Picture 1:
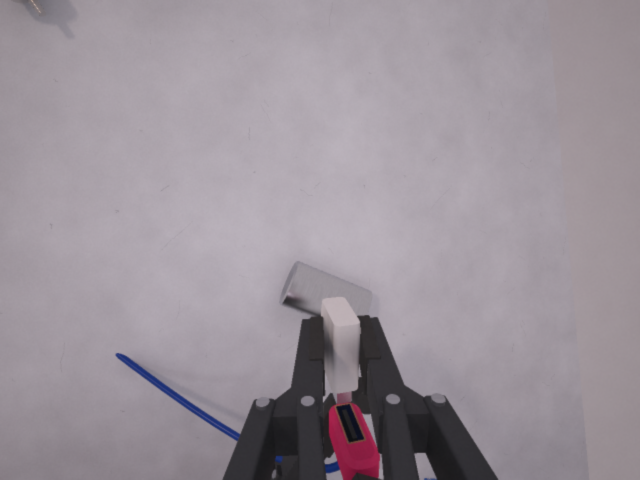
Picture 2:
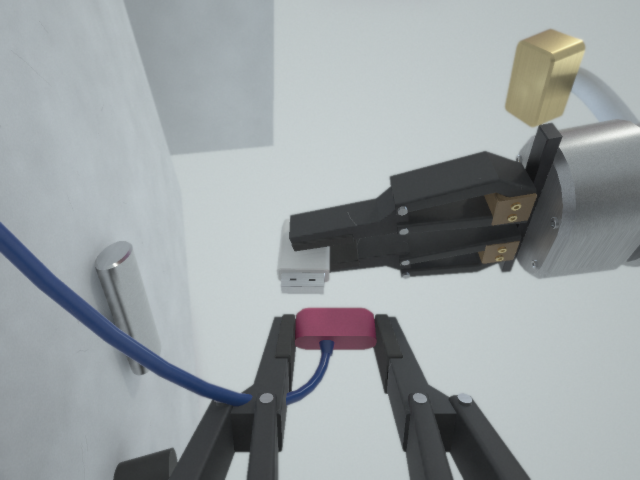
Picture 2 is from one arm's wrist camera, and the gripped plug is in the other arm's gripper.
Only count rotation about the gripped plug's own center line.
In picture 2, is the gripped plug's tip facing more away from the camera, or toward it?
Toward
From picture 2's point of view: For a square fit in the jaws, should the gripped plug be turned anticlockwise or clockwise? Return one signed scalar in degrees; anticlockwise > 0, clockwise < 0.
13
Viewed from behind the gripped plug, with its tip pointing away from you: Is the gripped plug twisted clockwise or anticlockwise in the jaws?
Anticlockwise
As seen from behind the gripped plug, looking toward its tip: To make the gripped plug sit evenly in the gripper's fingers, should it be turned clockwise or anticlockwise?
Clockwise
